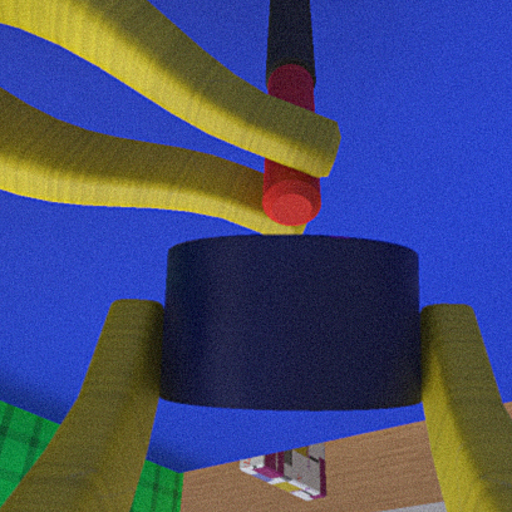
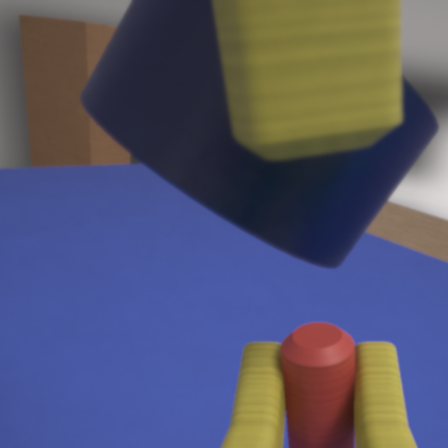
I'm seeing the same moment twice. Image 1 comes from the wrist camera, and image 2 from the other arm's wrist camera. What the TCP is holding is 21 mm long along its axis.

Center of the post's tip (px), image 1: (292, 209)
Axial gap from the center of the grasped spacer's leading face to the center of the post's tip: 26 mm
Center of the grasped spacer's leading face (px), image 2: (222, 183)
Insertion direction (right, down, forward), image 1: [-0.01, -0.66, 0.75]
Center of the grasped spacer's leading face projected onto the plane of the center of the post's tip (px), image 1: (291, 159)
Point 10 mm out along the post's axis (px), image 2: (315, 279)
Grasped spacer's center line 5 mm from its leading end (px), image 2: (243, 151)
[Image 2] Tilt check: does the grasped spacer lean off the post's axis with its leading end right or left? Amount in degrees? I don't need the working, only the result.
38° left
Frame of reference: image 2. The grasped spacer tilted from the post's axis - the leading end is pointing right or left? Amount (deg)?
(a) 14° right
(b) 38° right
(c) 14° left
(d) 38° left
d
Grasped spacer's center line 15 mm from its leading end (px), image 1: (291, 353)
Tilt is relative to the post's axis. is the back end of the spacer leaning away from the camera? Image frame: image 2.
yes
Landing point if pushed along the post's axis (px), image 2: (242, 349)
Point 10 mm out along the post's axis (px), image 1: (292, 243)
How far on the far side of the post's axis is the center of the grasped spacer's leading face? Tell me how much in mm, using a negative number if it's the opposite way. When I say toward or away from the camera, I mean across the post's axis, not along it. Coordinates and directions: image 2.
-2
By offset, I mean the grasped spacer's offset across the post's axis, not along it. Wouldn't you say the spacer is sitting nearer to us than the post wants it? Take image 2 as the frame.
Yes
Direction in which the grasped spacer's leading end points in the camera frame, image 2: [-0.58, 0.79, 0.20]
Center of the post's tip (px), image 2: (317, 334)
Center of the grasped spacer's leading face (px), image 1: (292, 255)
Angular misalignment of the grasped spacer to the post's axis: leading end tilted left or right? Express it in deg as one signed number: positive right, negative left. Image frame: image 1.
2
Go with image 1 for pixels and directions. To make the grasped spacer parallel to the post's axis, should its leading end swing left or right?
Left
